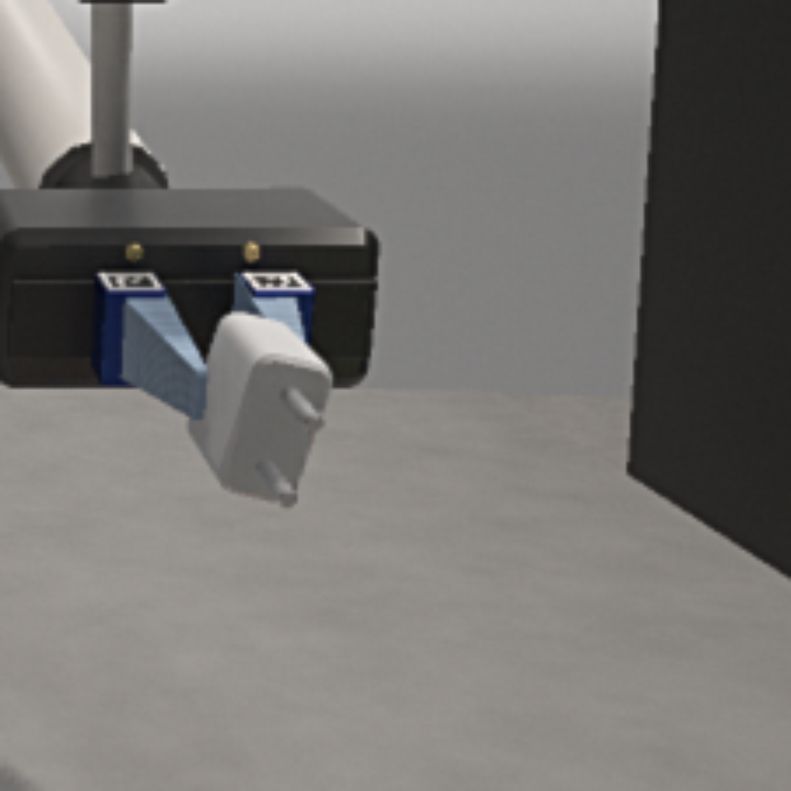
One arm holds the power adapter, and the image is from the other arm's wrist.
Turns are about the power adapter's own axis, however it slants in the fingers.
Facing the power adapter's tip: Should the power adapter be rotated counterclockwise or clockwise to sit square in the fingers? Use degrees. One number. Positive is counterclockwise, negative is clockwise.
13.5
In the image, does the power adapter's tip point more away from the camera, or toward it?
Toward
